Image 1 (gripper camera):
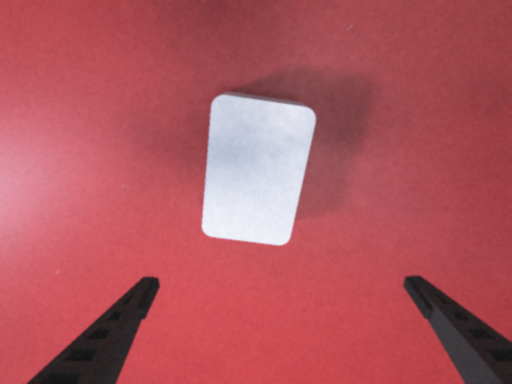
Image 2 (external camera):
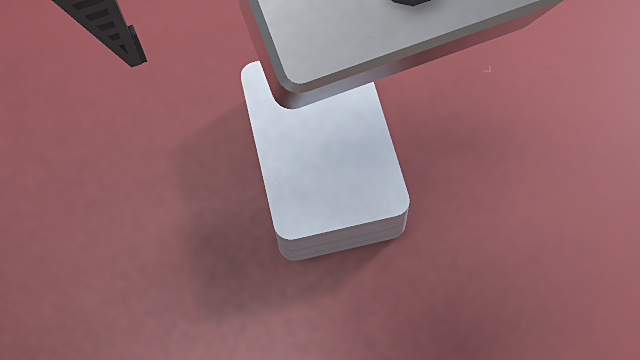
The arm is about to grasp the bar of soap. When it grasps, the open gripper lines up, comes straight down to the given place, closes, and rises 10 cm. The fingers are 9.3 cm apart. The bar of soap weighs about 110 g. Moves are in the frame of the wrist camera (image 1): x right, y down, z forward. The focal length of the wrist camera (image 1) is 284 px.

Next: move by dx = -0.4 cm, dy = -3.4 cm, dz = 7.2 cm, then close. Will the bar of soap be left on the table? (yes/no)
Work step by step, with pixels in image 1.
Open fingertips: (191, 192) and (338, 191)
Their height above the table: 2.0 cm
Way in: clear.
The fingers overlap it by 0.7 cm from their tips.
Width at the pads: 5.7 cm
Once gripped, the pads press on it about 5° from head-on.
Weight: about 110 g
Center of mass: (254, 170), 1.2 cm horizontally from the middle of where it's gripped
The pads can hold that.
Answer: no
